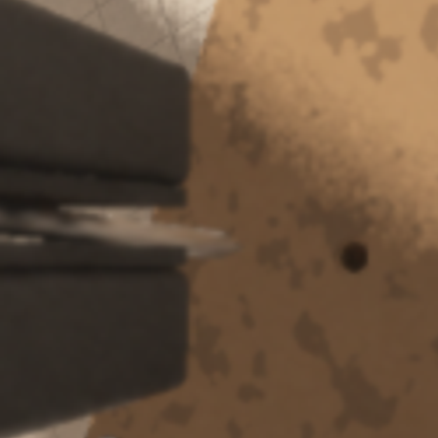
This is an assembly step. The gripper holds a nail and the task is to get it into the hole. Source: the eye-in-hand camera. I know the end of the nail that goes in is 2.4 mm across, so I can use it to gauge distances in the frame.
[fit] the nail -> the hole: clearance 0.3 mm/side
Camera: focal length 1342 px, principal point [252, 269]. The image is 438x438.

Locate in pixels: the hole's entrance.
[351, 257]
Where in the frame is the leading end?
[242, 247]
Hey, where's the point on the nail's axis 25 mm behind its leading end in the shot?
[55, 225]
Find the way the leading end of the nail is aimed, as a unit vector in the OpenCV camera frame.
[0.54, 0.05, 0.84]
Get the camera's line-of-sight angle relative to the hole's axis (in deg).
28.8°
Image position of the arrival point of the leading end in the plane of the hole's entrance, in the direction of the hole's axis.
[335, 258]
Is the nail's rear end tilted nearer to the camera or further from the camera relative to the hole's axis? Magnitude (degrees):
0.0°
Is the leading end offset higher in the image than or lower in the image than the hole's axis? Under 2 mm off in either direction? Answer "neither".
neither
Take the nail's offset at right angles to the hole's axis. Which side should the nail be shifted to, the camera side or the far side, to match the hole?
The camera side, 1.8 mm.
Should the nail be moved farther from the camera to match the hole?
No
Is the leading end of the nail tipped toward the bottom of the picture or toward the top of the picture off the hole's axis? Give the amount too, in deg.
0.0°
